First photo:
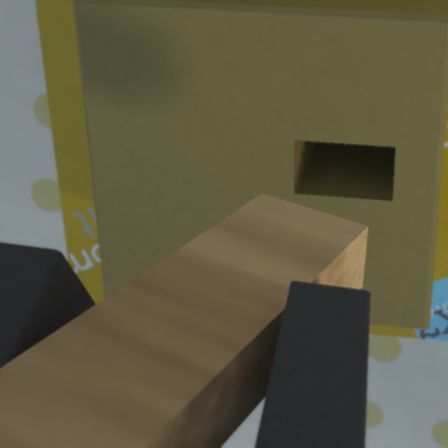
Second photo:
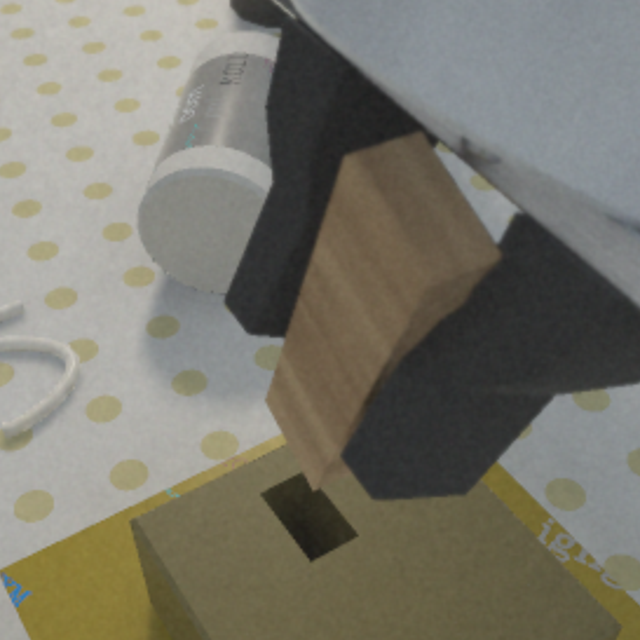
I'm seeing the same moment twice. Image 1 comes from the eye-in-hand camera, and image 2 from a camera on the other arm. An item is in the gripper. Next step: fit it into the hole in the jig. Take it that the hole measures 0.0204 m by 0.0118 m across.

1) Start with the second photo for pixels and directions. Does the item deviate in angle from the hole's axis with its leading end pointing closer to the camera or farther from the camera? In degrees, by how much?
17° farther
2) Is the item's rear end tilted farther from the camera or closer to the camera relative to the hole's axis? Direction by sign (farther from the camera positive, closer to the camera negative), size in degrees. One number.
-17
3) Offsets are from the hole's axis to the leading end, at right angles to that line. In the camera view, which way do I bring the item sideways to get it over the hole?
To the left
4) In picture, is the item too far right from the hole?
Yes
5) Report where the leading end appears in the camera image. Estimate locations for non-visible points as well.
(313, 436)
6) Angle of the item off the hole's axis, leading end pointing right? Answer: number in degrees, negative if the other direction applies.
-10
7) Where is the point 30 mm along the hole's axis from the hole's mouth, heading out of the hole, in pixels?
(308, 420)
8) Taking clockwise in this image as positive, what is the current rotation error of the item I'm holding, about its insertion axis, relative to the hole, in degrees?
+3°
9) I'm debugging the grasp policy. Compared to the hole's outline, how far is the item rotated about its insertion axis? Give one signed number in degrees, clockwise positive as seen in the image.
3°
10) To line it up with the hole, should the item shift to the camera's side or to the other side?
the other side
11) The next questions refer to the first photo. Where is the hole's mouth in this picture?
(343, 170)
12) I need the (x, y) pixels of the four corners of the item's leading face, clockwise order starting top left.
(269, 197), (365, 227), (360, 277), (267, 245)
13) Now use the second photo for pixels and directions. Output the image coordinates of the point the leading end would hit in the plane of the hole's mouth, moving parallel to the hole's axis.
(313, 518)
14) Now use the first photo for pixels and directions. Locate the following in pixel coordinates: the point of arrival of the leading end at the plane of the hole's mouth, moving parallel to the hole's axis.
(336, 171)
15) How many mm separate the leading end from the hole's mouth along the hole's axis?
26.8 mm
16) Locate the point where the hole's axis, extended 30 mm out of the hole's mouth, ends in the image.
(320, 245)
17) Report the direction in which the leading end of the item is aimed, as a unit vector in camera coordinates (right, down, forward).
[0.42, -0.28, 0.86]
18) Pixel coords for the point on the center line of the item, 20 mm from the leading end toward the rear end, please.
(243, 298)
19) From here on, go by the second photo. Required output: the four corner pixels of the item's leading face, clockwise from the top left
(270, 405), (313, 387), (357, 467), (314, 486)
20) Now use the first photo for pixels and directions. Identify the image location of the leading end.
(314, 236)
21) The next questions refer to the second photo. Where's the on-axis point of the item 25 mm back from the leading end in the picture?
(342, 377)
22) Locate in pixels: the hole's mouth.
(308, 514)
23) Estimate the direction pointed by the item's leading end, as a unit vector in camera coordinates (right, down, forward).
[-0.16, 0.39, 0.91]
